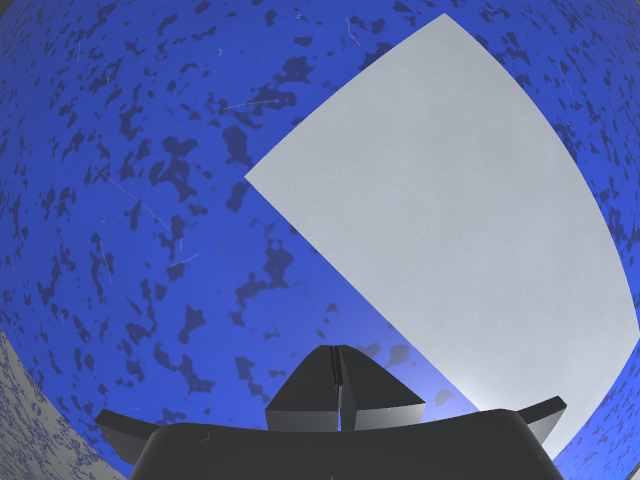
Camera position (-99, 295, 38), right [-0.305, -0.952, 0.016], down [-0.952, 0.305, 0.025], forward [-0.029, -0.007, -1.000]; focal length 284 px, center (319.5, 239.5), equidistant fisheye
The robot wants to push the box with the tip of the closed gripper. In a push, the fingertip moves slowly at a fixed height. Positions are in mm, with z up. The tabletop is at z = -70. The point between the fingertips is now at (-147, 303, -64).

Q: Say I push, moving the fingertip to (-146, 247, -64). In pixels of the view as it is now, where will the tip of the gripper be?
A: (462, 307)

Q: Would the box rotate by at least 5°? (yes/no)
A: no
